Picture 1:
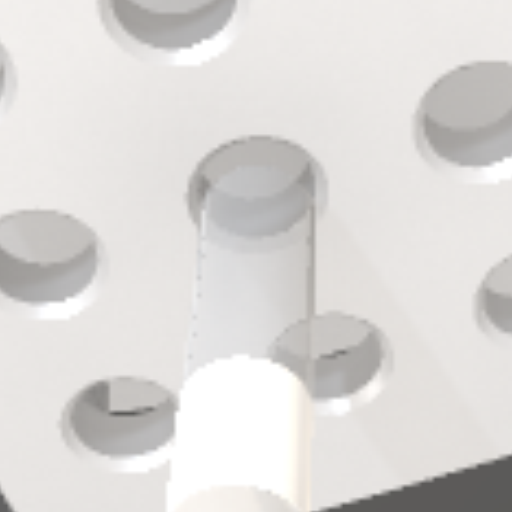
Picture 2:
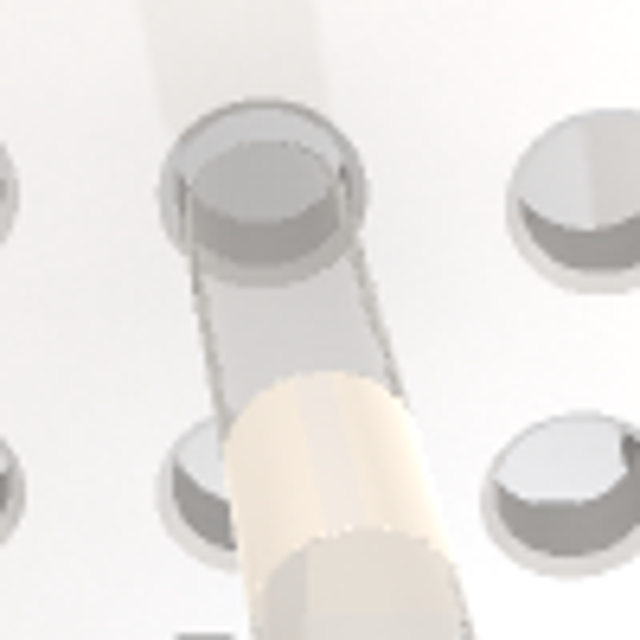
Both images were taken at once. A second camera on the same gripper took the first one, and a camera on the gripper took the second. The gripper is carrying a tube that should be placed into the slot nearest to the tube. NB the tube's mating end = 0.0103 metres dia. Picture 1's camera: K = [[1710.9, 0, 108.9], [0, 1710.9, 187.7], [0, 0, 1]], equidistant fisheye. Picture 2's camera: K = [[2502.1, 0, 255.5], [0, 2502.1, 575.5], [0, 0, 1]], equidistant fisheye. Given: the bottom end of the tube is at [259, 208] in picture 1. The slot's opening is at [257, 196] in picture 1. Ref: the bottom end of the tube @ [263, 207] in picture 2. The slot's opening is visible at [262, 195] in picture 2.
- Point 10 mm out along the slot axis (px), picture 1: [264, 260]
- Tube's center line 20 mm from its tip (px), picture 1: [250, 344]
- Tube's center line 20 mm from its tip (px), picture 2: [302, 375]
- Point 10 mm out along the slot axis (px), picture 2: [266, 266]
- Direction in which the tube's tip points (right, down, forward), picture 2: [-0.11, -0.59, 0.80]
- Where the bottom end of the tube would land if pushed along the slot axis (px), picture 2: [262, 194]
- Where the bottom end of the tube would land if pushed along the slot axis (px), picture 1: [258, 196]
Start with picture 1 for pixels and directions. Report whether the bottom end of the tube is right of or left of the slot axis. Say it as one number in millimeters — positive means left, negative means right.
0
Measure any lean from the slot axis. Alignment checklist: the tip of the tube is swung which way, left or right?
right
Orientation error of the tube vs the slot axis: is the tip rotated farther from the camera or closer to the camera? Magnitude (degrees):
1° farther
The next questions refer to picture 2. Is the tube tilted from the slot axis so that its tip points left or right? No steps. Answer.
Left
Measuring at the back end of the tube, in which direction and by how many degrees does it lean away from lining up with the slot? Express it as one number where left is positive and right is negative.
-5°
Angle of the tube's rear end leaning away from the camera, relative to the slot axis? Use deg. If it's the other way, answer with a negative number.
3
